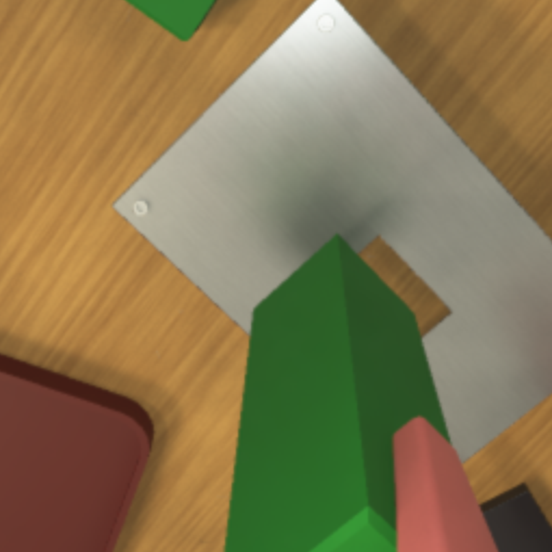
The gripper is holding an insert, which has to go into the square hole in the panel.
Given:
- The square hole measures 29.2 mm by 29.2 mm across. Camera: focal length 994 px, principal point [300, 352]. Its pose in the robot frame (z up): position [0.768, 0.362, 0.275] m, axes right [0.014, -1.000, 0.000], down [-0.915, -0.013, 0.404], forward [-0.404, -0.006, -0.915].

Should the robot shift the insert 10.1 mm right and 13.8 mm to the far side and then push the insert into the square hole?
Yes. It's already straight, so go ahead.
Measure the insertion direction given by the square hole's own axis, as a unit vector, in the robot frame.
[0.00, 0.00, -1.00]
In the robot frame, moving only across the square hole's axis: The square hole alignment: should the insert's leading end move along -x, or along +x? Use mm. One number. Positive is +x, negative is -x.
-12.0
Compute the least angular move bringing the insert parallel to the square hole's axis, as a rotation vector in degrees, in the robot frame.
[0, 0, 0]
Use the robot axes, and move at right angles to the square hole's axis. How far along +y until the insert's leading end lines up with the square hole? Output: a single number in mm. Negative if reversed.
-12.2
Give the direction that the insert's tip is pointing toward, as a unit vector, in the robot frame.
[0.00, 0.00, -1.00]
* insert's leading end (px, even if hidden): [333, 308]
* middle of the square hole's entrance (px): [375, 311]
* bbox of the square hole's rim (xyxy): [297, 236, 452, 381]
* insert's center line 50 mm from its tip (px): [341, 405]
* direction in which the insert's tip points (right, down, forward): [0.00, -0.40, 0.91]
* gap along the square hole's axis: 29.3 mm
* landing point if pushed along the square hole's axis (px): [330, 267]
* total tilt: 0 degrees
